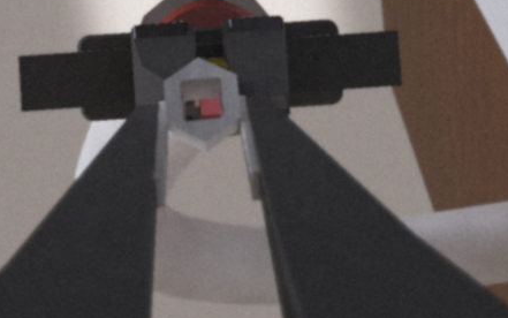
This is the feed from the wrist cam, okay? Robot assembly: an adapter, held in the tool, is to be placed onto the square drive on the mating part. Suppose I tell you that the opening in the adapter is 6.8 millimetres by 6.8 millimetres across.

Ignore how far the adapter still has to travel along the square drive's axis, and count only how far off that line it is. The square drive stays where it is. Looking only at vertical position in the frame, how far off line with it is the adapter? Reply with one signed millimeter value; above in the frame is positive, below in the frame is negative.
-2.7 mm
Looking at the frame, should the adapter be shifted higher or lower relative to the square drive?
Higher
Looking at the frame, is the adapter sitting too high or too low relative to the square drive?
Too low
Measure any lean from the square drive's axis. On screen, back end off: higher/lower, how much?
Higher, 13°
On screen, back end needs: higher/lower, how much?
Lower, 13°
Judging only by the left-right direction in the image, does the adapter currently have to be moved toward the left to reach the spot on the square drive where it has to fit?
No
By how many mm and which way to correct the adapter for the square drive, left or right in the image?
2.6 mm right
